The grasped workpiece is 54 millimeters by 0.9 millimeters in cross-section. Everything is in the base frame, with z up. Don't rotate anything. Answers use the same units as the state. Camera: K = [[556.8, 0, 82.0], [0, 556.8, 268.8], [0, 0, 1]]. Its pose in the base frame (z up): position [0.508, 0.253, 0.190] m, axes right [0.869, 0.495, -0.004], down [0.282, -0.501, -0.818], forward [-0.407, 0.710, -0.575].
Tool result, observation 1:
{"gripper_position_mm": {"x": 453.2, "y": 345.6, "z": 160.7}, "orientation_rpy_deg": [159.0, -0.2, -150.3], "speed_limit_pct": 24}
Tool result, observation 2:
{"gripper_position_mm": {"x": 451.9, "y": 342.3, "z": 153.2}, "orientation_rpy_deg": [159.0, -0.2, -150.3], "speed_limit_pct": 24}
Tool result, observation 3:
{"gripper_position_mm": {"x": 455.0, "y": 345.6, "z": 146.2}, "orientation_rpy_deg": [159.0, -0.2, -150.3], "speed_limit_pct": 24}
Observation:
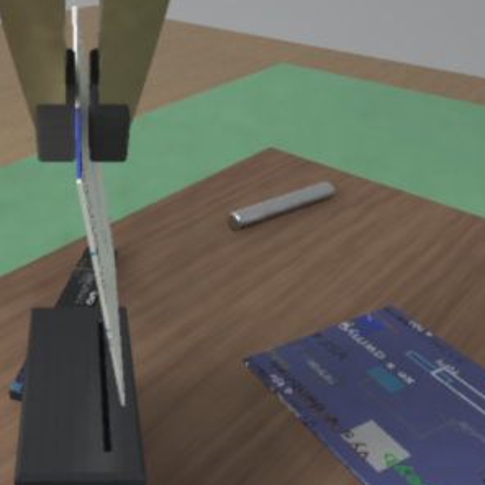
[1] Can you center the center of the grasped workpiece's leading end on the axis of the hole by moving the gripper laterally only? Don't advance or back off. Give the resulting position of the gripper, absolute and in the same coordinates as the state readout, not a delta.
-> {"x": 454.6, "y": 338.1, "z": 146.2}
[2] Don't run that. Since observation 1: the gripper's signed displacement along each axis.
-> {"x": 1.8, "y": 0.0, "z": -14.5}
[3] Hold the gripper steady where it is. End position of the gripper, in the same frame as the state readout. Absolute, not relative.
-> {"x": 455.0, "y": 345.6, "z": 146.2}
